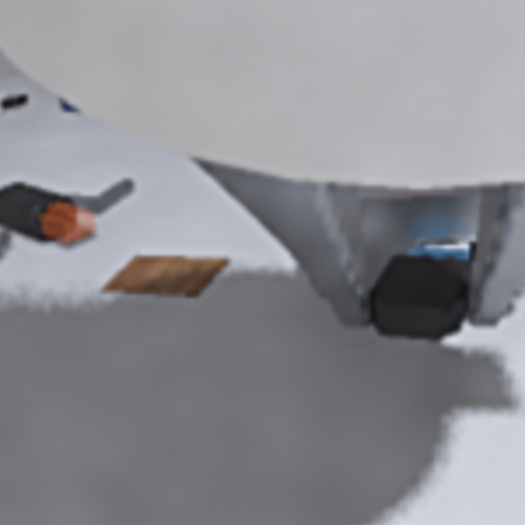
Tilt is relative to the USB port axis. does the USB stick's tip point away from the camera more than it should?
yes
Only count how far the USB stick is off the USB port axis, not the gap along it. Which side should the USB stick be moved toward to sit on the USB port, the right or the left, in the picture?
right
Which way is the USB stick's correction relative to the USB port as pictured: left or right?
Right
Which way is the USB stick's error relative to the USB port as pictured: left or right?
Left
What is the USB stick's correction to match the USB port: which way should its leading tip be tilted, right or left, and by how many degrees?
Left, 10 degrees
